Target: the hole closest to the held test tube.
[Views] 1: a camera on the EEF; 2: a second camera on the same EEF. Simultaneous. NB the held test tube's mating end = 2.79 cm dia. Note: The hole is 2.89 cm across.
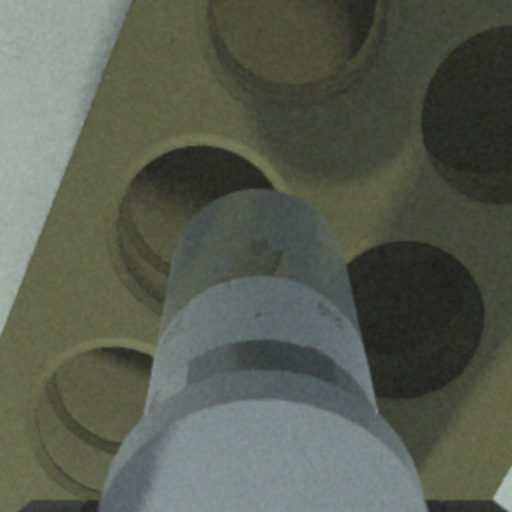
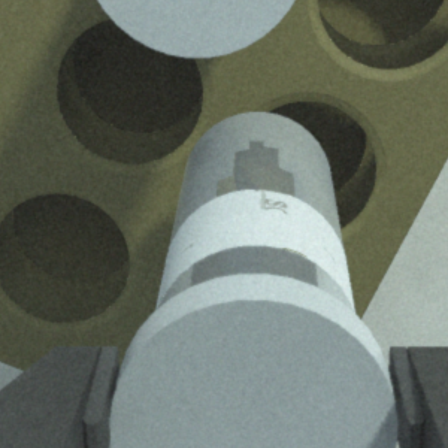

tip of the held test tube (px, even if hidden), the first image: (258, 274)
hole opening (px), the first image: (201, 232)
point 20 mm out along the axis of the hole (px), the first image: (196, 263)
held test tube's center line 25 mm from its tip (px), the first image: (259, 322)
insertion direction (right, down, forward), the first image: [0.00, -0.45, 0.89]
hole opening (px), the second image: (305, 173)
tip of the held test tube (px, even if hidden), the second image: (257, 184)
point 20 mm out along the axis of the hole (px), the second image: (309, 203)
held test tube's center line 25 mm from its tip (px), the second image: (256, 226)
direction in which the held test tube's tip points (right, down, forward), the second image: [0.01, -0.44, 0.90]
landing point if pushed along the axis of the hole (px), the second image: (257, 160)
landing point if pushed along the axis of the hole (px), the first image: (258, 248)
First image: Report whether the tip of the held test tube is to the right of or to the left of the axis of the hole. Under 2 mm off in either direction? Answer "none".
right
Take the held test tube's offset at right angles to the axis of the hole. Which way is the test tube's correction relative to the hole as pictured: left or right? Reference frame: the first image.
Left
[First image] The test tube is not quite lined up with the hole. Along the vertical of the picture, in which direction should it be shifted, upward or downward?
Upward
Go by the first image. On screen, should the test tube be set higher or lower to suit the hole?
higher
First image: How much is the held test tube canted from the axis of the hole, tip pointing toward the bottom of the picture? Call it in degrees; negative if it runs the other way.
0
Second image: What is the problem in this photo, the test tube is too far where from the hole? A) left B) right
A
